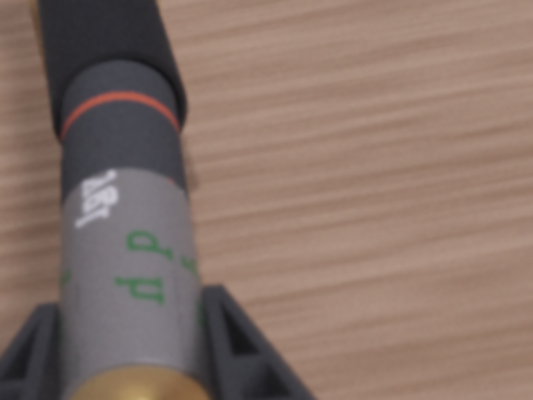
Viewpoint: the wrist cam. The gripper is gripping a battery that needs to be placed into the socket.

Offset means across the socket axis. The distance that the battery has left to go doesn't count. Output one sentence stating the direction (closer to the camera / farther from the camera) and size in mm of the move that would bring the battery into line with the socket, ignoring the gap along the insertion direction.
Move it 2 mm farther from the camera.
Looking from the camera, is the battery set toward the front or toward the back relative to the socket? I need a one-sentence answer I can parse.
It is set toward the front.
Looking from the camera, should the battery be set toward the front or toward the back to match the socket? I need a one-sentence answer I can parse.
It should be set toward the back.
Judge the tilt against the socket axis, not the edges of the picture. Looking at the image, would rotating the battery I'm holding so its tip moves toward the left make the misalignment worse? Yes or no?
No
